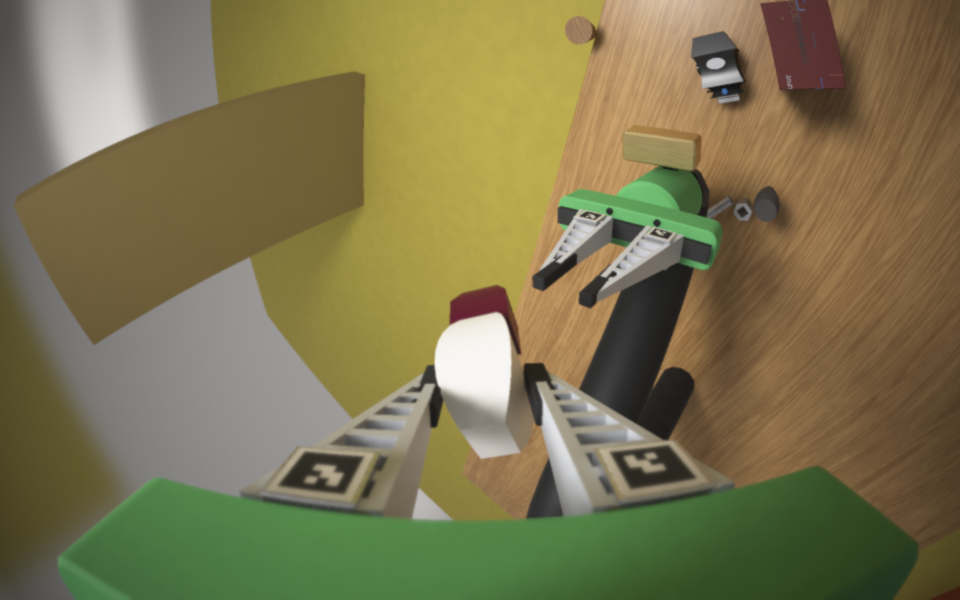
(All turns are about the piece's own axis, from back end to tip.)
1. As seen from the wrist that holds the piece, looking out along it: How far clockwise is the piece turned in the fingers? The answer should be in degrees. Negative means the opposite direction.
-15
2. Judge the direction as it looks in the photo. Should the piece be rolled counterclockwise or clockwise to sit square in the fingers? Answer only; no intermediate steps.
Clockwise
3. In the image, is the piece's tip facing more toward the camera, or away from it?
Away
